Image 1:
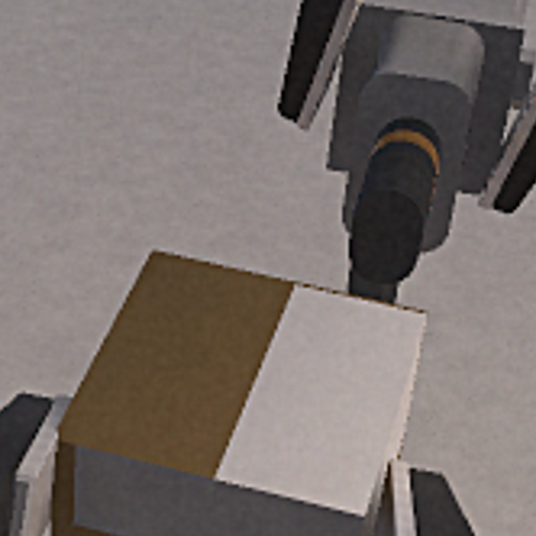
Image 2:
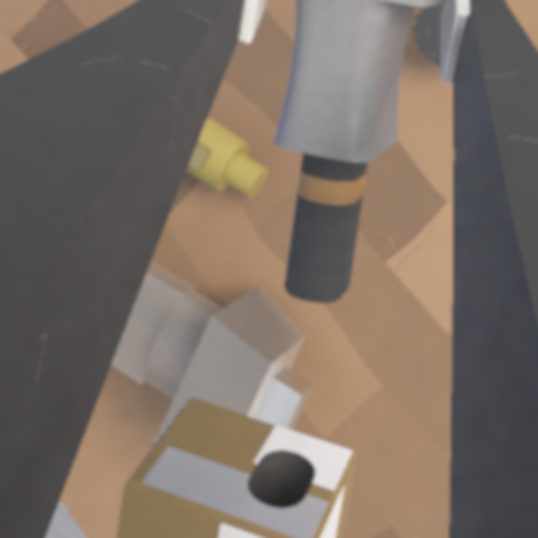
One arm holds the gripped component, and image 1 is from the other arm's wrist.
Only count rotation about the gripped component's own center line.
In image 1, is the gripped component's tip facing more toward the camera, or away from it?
Toward
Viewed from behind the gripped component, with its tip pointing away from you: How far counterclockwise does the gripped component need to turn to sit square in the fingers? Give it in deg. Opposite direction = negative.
14
